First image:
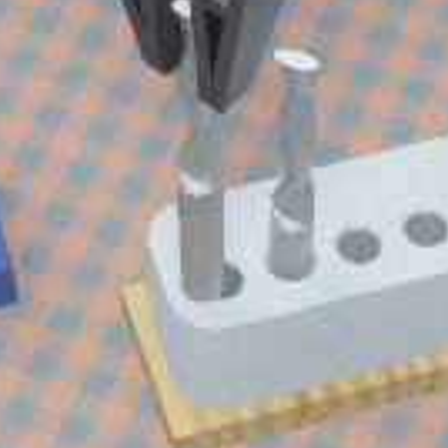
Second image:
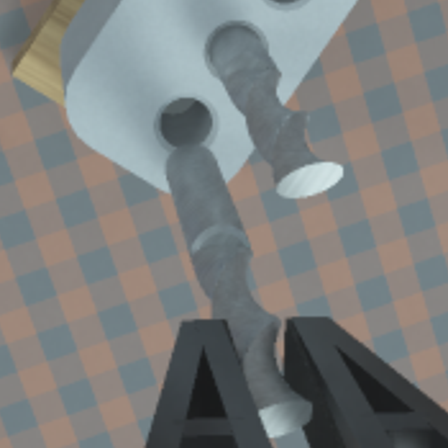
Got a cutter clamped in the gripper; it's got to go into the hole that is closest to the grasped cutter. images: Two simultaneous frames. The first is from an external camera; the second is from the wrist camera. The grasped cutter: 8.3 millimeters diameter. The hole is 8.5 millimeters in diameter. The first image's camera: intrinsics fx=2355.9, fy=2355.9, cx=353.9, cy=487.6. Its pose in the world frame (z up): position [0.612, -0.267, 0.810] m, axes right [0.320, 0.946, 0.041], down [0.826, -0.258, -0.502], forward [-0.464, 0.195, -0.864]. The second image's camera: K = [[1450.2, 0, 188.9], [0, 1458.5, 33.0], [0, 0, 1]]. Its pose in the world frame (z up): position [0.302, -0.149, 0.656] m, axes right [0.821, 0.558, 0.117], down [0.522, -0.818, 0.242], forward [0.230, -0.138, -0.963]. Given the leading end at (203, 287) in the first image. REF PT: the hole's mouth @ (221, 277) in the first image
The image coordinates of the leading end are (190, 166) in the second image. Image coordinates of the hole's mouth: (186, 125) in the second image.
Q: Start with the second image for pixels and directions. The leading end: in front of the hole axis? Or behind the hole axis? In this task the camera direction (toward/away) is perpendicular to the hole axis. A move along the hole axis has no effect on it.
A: behind
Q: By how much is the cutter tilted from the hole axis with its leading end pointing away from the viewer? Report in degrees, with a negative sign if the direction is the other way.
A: 0
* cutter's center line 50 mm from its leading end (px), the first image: (197, 120)
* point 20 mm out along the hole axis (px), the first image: (220, 214)
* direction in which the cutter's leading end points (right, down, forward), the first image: [-0.04, 0.50, 0.87]
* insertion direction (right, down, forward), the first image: [-0.04, 0.50, 0.86]
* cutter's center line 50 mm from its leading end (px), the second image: (238, 304)
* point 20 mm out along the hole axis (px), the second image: (202, 167)
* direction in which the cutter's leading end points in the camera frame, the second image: [-0.12, -0.25, 0.96]
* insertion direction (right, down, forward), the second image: [-0.12, -0.24, 0.96]
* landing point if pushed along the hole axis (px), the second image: (188, 159)
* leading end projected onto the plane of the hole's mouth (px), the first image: (203, 297)
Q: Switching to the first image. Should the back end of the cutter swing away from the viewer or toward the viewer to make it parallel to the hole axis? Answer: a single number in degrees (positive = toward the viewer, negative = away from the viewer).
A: 0
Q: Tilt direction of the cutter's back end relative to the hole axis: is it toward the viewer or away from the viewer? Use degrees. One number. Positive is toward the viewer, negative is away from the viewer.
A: 0
